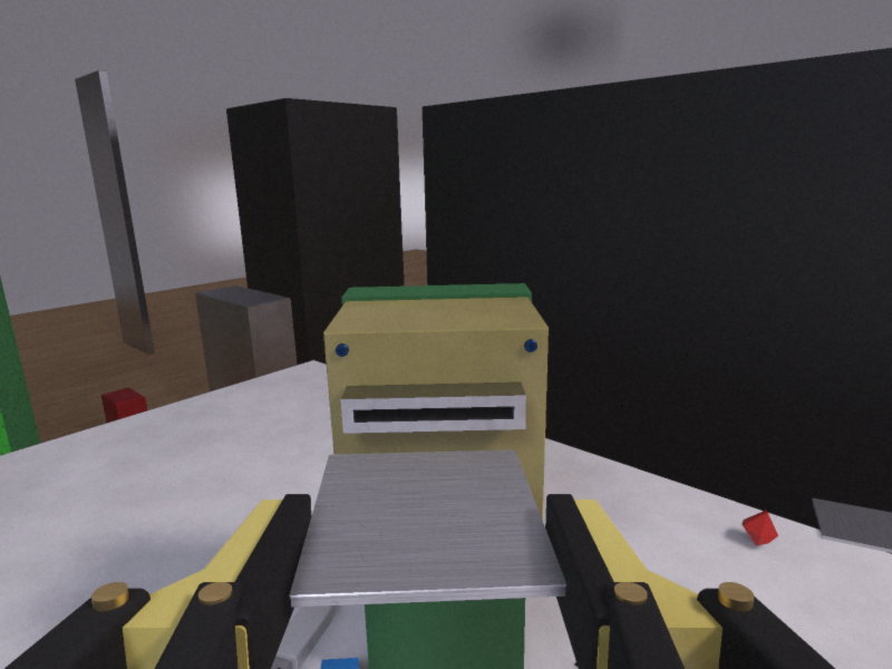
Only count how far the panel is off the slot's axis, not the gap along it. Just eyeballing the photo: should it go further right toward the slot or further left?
It should go further right.

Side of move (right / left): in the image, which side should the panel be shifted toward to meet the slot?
Right

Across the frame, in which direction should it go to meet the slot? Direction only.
right

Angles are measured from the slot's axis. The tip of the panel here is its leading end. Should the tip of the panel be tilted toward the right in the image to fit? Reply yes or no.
yes

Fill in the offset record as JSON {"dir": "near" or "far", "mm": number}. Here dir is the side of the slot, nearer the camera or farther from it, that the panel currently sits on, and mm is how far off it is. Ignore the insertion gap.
{"dir": "near", "mm": 1.6}

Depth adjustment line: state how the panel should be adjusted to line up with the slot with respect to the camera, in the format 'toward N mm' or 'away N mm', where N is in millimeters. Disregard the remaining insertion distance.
away 1.6 mm
